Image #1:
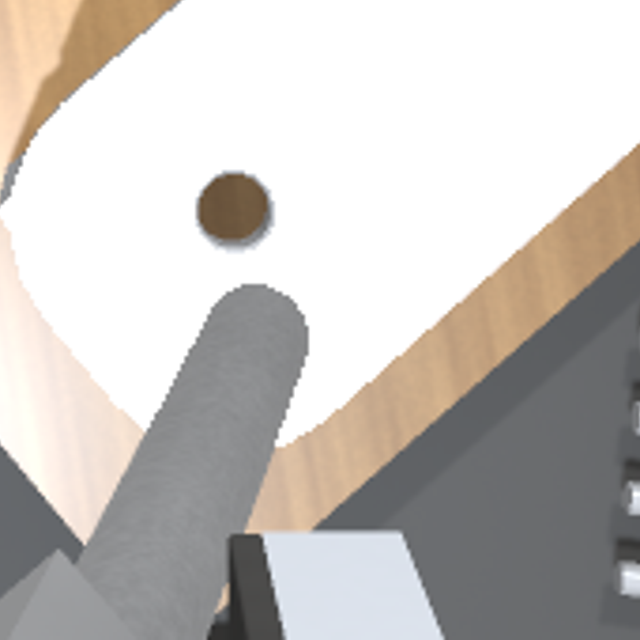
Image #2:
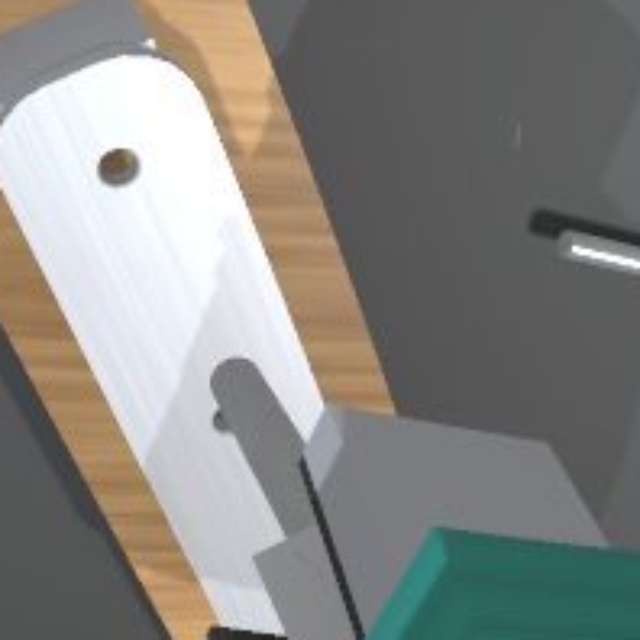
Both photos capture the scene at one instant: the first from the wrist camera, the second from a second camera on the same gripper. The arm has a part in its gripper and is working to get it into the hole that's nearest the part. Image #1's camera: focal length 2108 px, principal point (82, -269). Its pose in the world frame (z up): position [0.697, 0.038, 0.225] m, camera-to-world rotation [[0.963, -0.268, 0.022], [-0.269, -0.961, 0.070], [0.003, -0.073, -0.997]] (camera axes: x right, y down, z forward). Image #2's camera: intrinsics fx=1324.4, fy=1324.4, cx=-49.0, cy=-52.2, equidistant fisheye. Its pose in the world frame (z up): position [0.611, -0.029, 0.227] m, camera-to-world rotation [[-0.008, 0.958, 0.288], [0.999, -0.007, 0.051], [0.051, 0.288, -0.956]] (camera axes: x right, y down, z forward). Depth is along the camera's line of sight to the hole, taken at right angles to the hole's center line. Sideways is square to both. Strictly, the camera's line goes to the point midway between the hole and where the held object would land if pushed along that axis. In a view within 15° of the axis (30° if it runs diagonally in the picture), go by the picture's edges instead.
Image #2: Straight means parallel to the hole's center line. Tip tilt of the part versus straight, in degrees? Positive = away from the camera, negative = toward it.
+15°

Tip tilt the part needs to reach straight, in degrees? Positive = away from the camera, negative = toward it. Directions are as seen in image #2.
-15°

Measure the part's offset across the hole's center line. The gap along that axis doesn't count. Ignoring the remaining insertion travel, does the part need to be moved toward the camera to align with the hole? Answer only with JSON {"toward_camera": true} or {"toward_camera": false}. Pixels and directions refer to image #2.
{"toward_camera": false}

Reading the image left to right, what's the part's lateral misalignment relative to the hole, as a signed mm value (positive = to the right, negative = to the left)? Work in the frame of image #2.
+4 mm

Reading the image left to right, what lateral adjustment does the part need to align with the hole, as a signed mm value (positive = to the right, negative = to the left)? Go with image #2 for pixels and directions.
-4 mm

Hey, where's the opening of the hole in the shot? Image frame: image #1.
(234, 211)

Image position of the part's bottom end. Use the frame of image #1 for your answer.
(258, 333)

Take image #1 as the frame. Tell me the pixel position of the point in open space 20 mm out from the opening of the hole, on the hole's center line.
(254, 252)

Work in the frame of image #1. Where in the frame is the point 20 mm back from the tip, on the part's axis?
(197, 472)

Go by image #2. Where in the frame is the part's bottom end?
(234, 379)

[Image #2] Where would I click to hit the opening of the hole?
(118, 168)

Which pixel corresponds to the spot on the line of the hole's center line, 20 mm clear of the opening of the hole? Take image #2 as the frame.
(141, 229)

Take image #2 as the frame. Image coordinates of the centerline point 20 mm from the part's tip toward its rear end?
(272, 446)

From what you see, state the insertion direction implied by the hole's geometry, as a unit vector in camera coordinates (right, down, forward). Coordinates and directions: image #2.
[-0.05, -0.29, 0.96]

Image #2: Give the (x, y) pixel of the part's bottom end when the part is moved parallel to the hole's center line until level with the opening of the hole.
(140, 153)

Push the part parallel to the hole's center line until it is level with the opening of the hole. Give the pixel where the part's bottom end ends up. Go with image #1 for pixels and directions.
(196, 181)

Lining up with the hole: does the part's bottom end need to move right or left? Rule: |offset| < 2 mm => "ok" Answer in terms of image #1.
right
